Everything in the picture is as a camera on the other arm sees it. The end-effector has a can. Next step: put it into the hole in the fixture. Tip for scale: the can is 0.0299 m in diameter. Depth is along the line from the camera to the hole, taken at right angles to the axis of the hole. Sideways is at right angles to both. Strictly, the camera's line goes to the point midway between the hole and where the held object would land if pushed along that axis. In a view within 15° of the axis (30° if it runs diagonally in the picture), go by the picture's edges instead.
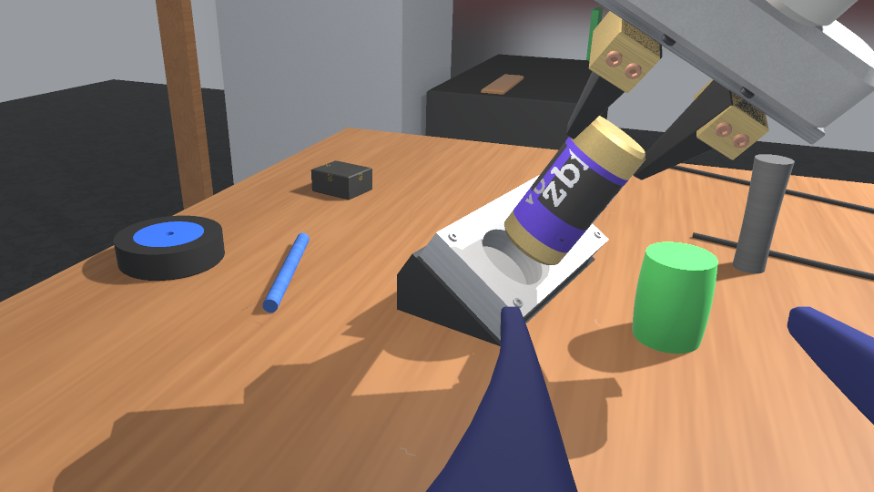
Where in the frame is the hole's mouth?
[515, 253]
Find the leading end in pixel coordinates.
[529, 244]
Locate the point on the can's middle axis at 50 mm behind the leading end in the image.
[602, 153]
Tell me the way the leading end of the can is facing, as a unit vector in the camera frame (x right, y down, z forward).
[-0.54, 0.74, 0.41]
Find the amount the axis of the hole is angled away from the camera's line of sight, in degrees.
57 deg
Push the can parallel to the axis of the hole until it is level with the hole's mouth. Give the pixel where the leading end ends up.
[524, 250]
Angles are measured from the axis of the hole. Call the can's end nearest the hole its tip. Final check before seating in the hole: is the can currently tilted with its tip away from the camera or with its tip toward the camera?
It is tilted with its tip 13° toward the camera.
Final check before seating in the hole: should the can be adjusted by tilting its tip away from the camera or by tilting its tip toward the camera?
It should be adjusted by tilting its tip 13° away from the camera.
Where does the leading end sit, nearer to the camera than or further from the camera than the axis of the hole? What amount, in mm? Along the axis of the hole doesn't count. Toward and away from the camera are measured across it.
further, 6.2 mm
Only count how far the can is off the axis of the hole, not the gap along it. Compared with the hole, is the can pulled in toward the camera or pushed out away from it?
Pushed out
